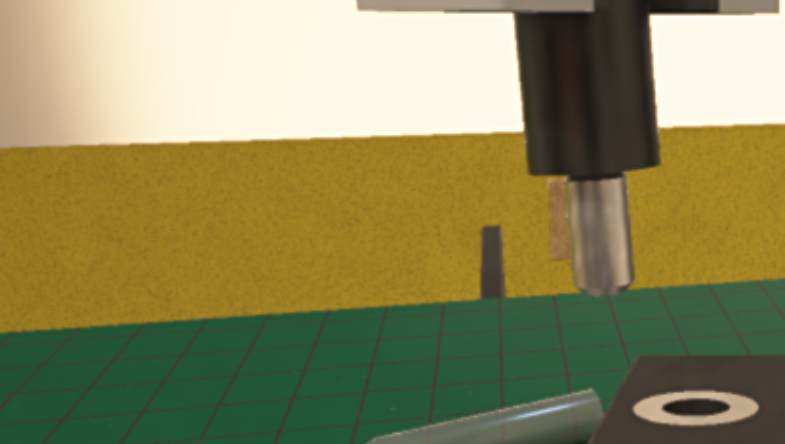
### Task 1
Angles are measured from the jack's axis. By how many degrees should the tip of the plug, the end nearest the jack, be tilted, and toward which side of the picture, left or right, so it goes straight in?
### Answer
4° to the left
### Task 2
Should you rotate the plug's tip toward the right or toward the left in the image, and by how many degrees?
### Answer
Toward the left, 4°
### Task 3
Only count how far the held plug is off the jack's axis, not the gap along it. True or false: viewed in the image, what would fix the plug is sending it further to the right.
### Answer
True
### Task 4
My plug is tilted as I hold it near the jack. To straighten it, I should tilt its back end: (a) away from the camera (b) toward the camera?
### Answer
a
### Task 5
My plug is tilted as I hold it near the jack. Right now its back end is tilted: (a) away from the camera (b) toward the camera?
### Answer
b
